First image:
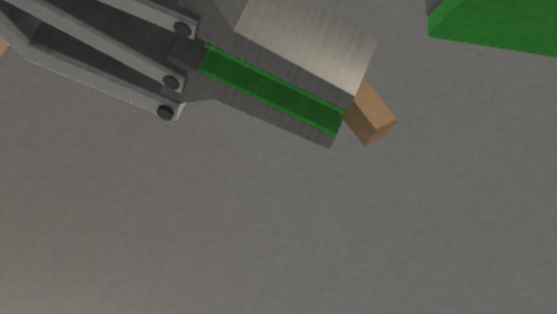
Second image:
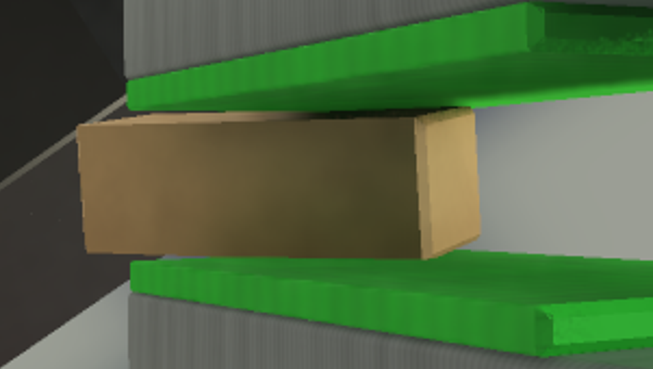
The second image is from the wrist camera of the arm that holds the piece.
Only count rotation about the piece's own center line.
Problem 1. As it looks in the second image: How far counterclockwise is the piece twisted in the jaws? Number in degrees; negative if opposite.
7

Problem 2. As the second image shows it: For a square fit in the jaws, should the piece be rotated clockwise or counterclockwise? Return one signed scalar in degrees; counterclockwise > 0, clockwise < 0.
-7

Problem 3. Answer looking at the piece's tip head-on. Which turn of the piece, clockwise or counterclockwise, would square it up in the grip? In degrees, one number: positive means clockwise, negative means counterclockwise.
-7
